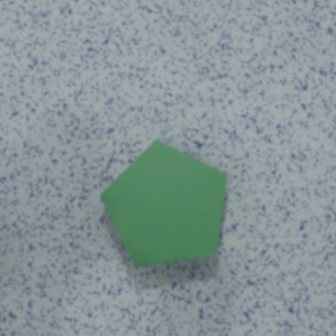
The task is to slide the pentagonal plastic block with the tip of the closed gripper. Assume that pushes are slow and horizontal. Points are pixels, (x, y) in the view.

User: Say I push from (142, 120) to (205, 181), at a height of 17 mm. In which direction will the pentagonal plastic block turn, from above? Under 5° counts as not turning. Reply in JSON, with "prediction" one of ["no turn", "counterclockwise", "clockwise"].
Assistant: {"prediction": "clockwise"}
